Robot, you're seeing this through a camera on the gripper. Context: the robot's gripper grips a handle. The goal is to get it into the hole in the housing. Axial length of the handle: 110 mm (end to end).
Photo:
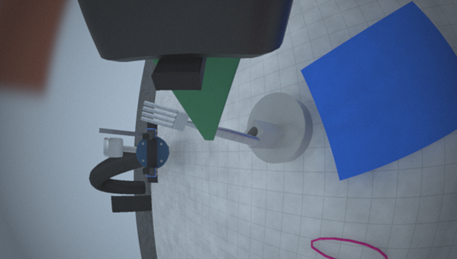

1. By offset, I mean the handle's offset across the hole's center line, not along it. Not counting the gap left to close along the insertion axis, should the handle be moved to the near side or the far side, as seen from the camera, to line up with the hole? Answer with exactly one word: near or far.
far
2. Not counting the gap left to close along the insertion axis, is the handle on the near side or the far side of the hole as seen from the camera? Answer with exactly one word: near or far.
near
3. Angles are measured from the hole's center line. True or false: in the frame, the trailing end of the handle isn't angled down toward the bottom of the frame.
True
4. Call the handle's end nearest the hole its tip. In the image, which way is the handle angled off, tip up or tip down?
Tip down
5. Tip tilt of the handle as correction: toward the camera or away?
As correction, the tip should be tilted 17.1° away from the camera.
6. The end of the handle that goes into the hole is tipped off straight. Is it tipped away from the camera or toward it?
toward
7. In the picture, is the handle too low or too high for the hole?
It's too low in the picture.
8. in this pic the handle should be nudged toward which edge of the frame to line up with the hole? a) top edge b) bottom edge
a
